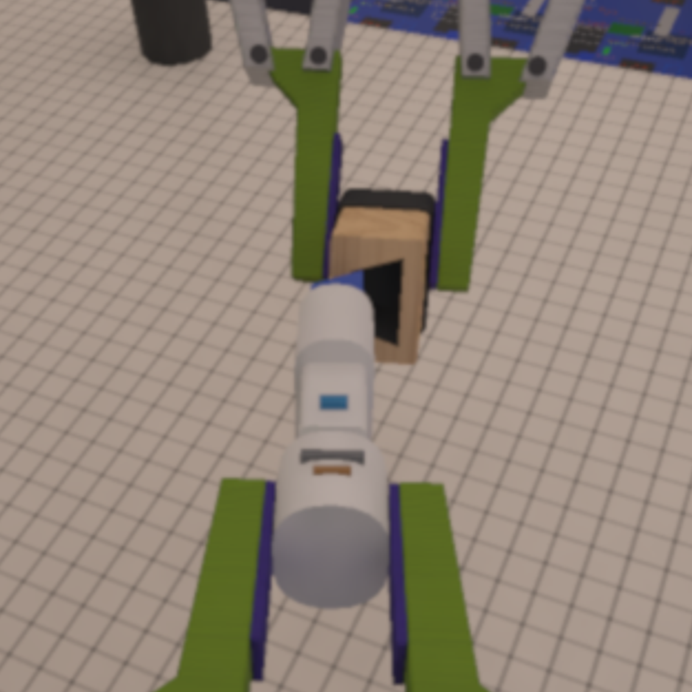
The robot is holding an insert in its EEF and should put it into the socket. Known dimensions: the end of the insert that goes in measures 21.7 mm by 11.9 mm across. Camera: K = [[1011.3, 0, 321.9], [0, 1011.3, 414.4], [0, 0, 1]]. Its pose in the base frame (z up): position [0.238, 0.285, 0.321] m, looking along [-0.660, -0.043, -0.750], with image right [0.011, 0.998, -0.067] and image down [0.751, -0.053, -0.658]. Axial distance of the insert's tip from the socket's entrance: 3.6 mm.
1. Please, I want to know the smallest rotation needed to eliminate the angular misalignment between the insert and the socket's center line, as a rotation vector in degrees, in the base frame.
[1, -10, -5]
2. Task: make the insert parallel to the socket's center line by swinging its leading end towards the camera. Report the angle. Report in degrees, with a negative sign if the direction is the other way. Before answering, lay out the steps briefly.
If it were straight, the insert would be seen about 22° from end-on
It's seen about 31° from end-on
Its back end leans 31 - 22 = 9° farther from the camera, so its leading end points closer to the camera
Answer: -9
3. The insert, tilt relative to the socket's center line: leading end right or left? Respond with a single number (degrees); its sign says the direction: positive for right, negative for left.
-8
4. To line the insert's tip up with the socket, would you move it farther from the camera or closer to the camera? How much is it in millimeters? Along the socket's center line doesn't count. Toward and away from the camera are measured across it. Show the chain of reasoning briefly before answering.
Leading end at (336, 308), socket at (375, 301)
Gap along the axis ≈ 3.6 mm
Pushed straight in, it lands at (337, 303)
Its miss has a component of 11.2 px farther from the camera
Scale that way ≈ 3.94 px/mm
Offset = 11.2 / 3.94 = 2.8 mm
Answer: Closer, 2.8 mm
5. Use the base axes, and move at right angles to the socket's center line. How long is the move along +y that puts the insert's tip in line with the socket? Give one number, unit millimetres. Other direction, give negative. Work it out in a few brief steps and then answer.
Move right ≈ 8.4 mm, along [0.21, 0.95, -0.23]
Move farther from the camera ≈ -2.9 mm, along [0.33, -0.29, -0.90]
y: 8.4 × 0.95 + -2.9 × -0.29 = 8.8 mm
Answer: 8.8
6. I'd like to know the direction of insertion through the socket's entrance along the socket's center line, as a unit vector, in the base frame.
[-0.92, 0.11, -0.37]
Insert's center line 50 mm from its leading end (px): (333, 440)
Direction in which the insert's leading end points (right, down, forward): [0.02, -0.60, 0.80]
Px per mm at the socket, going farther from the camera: 4.0
